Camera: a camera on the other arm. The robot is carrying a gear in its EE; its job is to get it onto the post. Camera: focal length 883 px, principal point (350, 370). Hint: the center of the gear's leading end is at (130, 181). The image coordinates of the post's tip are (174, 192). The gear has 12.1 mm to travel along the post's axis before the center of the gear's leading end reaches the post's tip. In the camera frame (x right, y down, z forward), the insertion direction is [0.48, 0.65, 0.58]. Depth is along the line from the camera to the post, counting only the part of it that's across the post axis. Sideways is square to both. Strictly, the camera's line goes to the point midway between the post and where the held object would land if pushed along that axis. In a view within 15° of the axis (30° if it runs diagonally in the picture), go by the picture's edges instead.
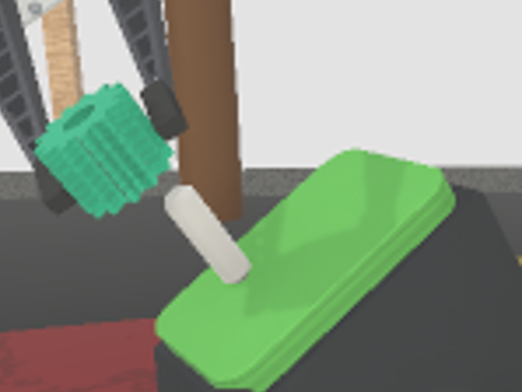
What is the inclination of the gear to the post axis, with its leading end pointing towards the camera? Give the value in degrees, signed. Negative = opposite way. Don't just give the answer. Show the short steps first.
If it were straight, the gear would be seen about 72° from end-on
It's seen about 70° from end-on
Its back end leans 72 - 70 = 2° closer to the camera, so its leading end points farther from the camera
Answer: -2
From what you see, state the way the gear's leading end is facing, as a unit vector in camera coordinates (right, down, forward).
[0.47, 0.63, 0.62]
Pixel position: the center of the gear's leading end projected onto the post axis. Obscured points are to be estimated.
(149, 161)
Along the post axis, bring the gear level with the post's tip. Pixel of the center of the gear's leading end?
(155, 212)
